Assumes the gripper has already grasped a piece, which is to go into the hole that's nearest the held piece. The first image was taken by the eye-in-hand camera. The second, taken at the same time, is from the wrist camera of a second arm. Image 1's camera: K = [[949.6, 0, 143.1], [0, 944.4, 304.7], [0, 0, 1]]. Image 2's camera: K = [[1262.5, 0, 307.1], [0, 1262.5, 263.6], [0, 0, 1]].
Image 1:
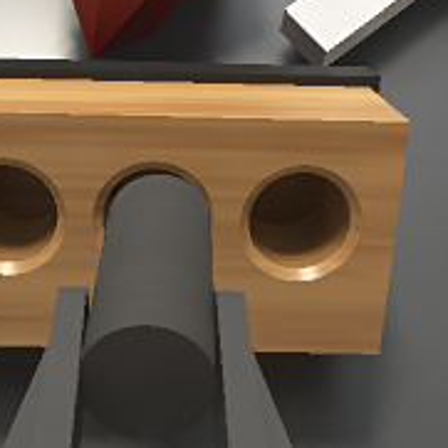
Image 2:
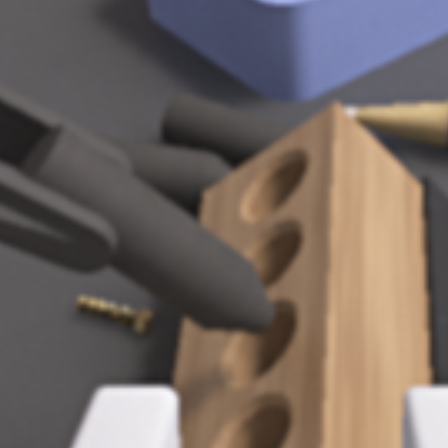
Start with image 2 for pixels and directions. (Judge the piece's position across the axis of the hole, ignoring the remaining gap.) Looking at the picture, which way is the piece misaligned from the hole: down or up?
Up
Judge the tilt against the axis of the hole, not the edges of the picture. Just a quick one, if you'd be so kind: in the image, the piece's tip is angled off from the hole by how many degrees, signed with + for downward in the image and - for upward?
-4°
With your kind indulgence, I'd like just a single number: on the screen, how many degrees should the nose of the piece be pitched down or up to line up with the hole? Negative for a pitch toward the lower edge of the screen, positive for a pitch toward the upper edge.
-4°
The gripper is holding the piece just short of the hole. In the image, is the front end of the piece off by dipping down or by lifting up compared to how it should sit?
up
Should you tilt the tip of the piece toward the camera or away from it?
away
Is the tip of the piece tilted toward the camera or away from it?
toward
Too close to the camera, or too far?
Too close.
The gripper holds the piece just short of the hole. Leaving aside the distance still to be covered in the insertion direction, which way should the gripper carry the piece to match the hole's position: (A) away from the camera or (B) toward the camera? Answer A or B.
A
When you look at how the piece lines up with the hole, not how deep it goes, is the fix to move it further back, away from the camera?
Yes
